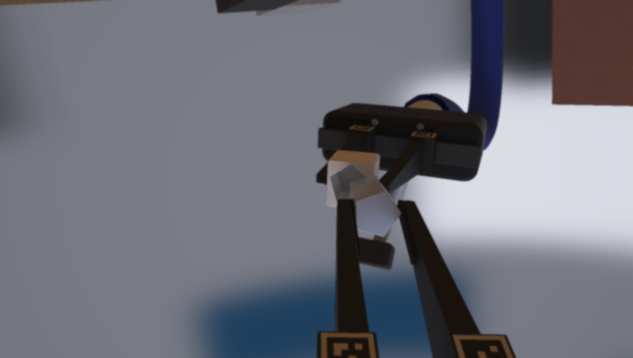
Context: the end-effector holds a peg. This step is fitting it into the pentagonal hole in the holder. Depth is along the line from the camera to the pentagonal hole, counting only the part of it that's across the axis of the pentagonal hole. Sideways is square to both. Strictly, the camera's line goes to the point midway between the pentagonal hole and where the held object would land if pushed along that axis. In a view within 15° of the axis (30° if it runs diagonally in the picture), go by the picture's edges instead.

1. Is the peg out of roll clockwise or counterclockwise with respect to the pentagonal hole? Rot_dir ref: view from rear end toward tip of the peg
Clockwise
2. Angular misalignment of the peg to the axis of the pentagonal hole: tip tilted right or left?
Left
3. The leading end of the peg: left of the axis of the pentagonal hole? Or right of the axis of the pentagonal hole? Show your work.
Tip at [367, 194], pentagonal hole at [349, 185]
Gap along the axis ≈ 3.9 mm
Pushed straight in, it lands at [368, 192]
Its miss has a component of 19.7 px right
Scale that way ≈ 1.92 px/mm
Offset = 19.7 / 1.92 = 10.3 mm
Answer: Right
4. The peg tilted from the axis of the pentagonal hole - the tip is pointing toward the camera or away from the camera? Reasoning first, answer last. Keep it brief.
Tip at [367, 194]
30 mm back along its center line: [375, 211]
If it were straight, that would be at [358, 215]
The difference has a component of 10.4 px toward the camera
At about 2.06 px/mm, that's 10.4 / 2.06 = 5.0 mm
Its rear end leans asin(5.0 / 30) = 10° that way, so its tip points away from the camera
Answer: Away
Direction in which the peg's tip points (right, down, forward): [0.00, -0.22, 0.98]
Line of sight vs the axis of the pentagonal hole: 20°
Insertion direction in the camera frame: [0.24, -0.28, 0.93]
